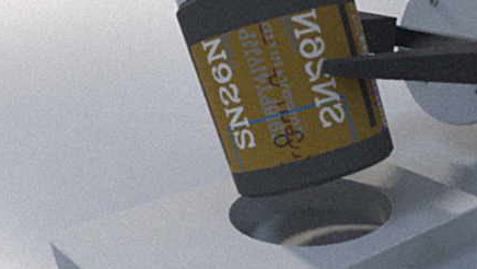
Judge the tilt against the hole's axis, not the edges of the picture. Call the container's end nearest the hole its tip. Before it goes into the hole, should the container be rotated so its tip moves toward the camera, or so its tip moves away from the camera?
It should be rotated so its tip moves away from the camera.
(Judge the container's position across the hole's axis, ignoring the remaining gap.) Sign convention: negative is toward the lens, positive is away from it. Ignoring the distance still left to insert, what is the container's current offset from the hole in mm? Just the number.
4.5
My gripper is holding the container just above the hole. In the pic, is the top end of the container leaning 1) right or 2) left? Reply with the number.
2
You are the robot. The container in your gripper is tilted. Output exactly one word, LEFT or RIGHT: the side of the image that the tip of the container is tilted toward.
RIGHT
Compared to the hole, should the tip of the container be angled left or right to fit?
Left.
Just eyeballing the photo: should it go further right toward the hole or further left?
It should go further left.
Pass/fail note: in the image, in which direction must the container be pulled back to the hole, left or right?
Left
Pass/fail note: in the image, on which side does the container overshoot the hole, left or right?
Right
